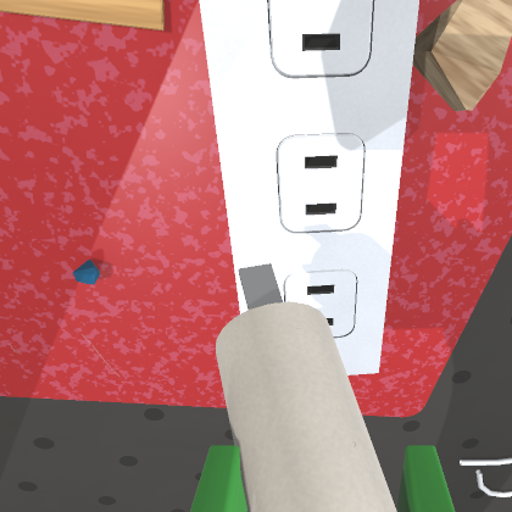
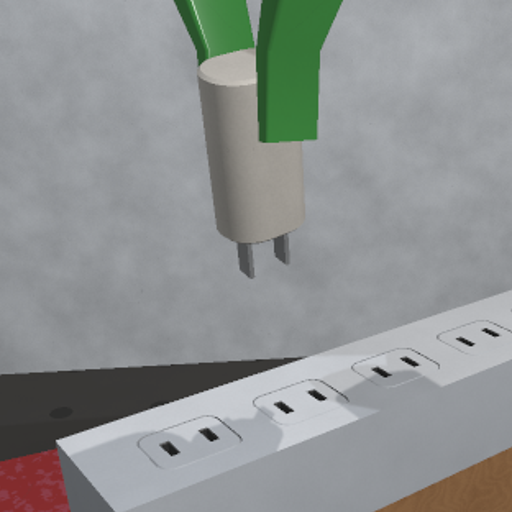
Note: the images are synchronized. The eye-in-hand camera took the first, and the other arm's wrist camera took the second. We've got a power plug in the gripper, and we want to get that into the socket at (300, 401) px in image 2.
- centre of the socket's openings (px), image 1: (320, 186)
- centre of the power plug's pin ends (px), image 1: (256, 290)
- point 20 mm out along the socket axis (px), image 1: (329, 230)
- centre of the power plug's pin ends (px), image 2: (265, 267)
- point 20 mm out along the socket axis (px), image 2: (298, 344)
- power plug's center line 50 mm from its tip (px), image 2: (251, 108)
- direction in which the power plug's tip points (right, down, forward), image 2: [0.00, 0.74, 0.67]
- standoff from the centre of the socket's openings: 0.040 m
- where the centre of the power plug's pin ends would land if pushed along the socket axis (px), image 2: (271, 381)
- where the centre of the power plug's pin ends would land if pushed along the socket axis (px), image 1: (253, 190)

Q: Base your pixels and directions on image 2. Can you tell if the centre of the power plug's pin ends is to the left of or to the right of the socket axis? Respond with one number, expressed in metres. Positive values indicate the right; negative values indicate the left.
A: -0.009

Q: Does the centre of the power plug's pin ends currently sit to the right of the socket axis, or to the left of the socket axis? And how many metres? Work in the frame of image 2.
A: left, 0.009 m

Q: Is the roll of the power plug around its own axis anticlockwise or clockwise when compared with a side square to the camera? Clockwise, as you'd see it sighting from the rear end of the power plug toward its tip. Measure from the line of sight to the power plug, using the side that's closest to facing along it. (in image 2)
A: anticlockwise

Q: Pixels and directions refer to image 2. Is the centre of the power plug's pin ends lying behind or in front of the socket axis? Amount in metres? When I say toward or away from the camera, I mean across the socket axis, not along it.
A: behind, 0.014 m

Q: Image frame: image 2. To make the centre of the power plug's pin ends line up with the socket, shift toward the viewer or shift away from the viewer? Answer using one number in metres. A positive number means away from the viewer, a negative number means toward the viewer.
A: -0.014

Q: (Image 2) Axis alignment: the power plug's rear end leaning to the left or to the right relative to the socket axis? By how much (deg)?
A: left, 1°

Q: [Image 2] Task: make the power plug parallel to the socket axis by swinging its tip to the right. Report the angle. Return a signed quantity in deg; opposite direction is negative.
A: -1

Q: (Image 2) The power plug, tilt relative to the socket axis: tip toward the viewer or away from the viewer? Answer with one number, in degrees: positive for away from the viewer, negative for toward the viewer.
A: 12

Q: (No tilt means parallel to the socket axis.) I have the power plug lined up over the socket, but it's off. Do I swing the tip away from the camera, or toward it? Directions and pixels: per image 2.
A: Toward the camera.
